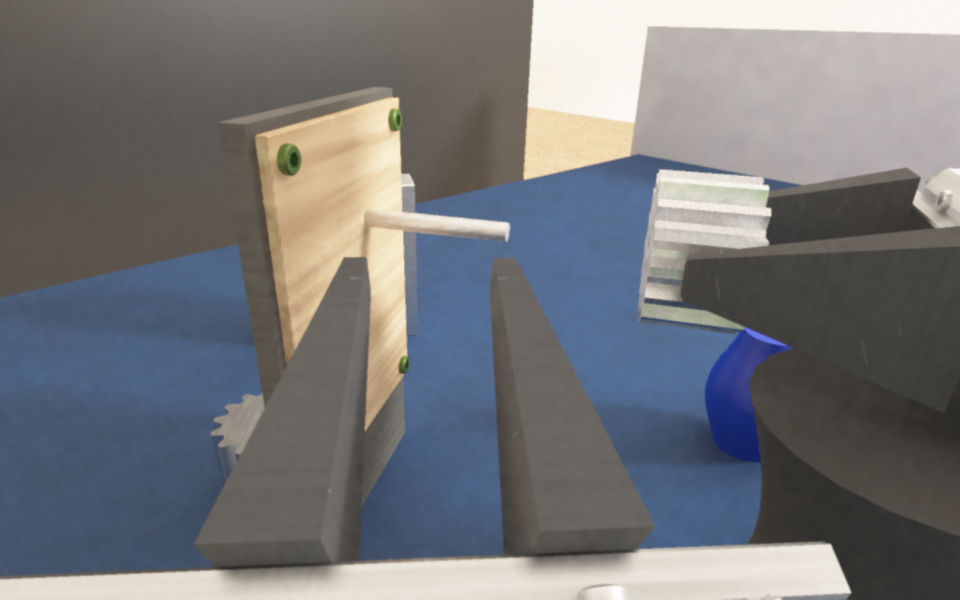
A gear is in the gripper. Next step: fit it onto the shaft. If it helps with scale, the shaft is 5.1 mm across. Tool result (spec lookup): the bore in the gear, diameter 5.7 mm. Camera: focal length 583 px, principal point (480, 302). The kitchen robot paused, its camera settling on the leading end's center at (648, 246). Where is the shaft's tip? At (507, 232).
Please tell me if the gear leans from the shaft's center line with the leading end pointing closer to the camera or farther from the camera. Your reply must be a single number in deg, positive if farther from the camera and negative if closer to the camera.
0
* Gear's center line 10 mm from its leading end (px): (689, 251)
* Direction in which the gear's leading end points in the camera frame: [-0.97, -0.13, 0.21]
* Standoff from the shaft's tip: 36.3 mm
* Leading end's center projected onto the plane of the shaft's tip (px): (507, 232)
